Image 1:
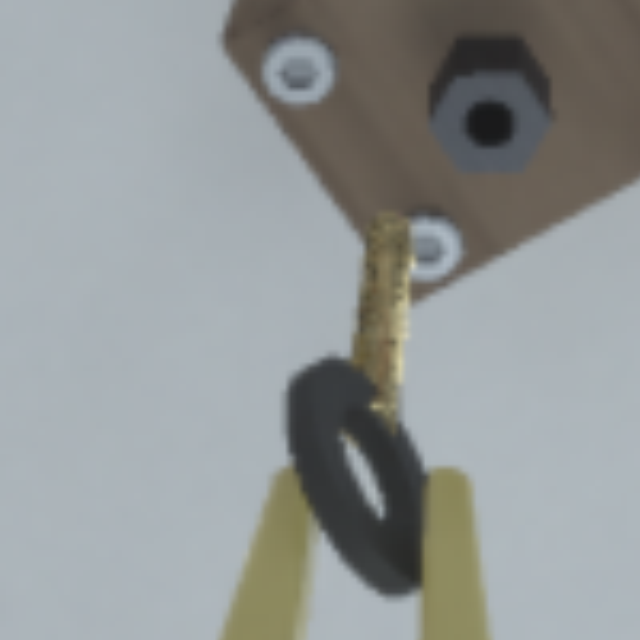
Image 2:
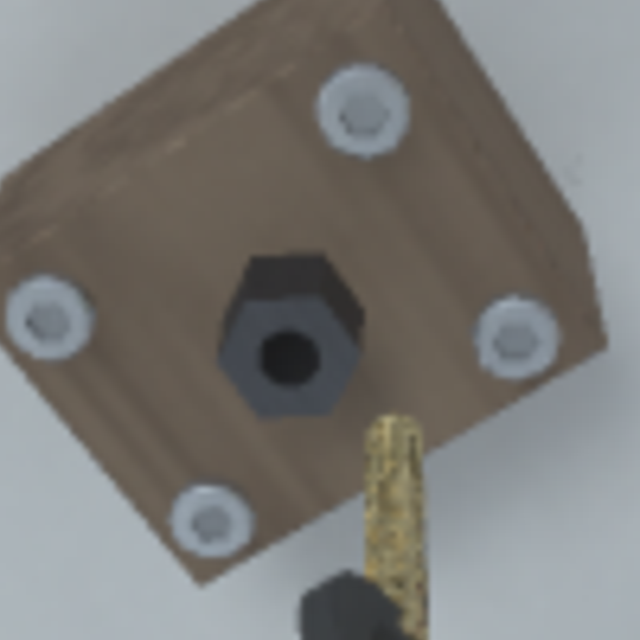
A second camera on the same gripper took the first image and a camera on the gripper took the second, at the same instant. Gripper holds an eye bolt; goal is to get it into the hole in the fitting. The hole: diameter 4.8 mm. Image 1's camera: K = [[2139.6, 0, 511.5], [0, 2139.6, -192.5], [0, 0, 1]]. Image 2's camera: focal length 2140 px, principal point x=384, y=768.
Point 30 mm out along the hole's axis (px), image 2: x=272, y=557
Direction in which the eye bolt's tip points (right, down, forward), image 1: [0.00, -0.31, 0.95]
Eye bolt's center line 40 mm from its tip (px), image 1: x=356, y=540
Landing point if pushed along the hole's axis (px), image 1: x=400, y=139
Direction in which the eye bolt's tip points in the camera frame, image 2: [0.00, -0.58, 0.81]
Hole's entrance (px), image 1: x=489, y=124
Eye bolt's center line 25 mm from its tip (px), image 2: x=396, y=629
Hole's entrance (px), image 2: x=289, y=359
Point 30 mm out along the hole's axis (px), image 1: x=485, y=301
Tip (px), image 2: x=394, y=438
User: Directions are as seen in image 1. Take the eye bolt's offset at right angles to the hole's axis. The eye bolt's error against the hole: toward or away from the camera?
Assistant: Away
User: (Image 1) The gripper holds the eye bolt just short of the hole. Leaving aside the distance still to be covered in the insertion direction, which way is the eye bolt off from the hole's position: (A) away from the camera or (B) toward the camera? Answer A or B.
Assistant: A
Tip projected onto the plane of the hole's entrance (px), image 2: x=393, y=337
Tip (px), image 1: x=390, y=231
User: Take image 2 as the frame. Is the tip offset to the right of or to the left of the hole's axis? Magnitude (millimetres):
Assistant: Right, 8 mm
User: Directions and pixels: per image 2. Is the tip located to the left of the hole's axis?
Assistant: No
